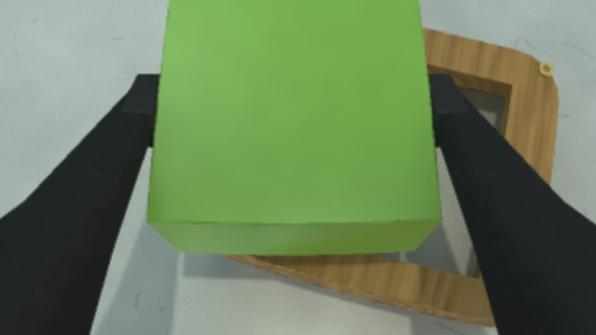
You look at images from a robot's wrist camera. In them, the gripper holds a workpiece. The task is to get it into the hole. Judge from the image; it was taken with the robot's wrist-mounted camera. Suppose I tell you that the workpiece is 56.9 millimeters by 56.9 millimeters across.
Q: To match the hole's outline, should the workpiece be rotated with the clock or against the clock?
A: with
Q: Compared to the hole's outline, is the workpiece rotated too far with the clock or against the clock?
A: against
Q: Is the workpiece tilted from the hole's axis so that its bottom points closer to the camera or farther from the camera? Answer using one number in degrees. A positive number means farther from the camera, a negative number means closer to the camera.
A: 3.9
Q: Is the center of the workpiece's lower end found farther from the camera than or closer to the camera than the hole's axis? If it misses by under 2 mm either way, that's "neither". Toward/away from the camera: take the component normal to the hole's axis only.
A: closer
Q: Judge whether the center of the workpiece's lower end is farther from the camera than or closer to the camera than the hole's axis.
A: closer
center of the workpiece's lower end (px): (295, 147)
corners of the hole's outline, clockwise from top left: (320, 36), (512, 84), (478, 278), (254, 219)
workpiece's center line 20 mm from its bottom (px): (294, 118)
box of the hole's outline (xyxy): [254, 36, 512, 278]
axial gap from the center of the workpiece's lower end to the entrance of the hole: 5.4 mm
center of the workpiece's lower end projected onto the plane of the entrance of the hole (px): (295, 154)
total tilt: 3.9 degrees
